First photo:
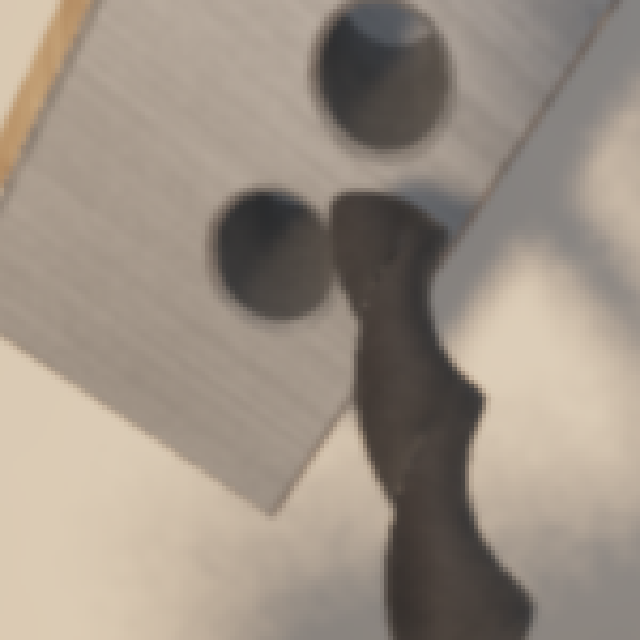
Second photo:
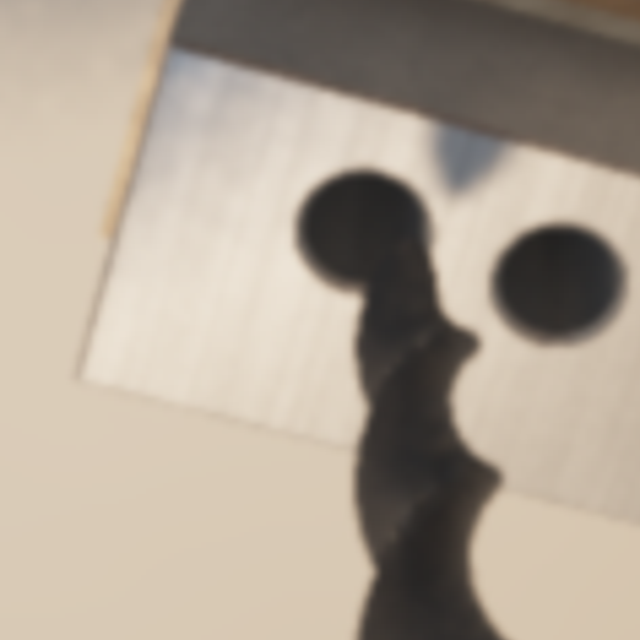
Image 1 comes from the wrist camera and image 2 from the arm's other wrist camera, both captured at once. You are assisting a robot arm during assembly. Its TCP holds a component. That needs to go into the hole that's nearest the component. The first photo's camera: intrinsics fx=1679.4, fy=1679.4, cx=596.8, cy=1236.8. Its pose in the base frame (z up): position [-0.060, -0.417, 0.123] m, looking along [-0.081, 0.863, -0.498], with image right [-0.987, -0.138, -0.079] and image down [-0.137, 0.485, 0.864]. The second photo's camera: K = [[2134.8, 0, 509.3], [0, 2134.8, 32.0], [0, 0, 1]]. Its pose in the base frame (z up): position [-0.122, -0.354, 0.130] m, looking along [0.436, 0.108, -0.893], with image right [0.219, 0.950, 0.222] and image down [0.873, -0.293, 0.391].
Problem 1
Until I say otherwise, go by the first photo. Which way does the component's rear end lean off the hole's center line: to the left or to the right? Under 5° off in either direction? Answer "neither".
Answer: right
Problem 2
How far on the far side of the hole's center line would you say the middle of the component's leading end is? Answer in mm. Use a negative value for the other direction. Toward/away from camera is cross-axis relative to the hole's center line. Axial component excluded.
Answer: 4
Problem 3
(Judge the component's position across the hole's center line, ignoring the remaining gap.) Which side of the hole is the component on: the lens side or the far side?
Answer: the far side
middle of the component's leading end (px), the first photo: (387, 222)
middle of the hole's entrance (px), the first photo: (382, 82)
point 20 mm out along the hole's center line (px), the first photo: (373, 188)
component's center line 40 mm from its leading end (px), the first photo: (454, 576)
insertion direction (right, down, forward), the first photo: [-0.05, -0.77, 0.63]
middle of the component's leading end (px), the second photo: (413, 294)
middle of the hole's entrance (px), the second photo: (364, 232)
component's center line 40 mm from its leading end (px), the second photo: (435, 565)
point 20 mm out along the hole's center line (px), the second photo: (352, 366)
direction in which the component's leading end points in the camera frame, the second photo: [-0.07, -0.21, 0.98]
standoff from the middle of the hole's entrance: 14 mm
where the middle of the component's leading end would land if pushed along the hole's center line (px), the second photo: (416, 209)
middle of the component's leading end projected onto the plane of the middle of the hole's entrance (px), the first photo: (392, 150)
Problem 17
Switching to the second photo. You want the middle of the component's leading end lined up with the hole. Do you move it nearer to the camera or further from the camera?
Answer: further
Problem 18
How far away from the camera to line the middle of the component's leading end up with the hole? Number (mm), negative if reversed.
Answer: 2
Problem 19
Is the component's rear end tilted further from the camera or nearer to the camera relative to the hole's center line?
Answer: nearer
